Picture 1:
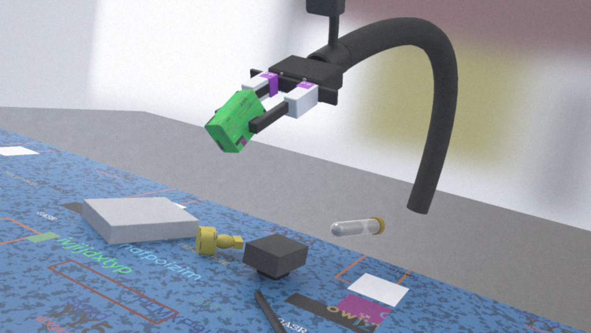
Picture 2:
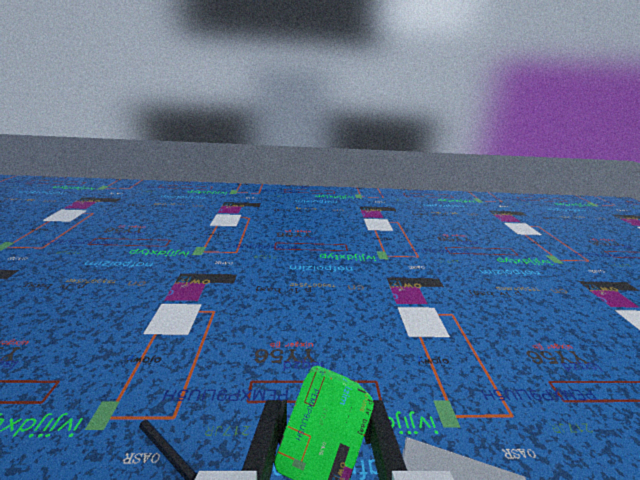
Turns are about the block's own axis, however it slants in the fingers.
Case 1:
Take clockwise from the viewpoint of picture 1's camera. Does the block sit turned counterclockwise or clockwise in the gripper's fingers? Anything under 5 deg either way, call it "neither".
counterclockwise

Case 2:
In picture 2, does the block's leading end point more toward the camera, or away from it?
away

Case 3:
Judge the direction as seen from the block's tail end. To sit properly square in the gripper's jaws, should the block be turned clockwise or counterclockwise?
counterclockwise
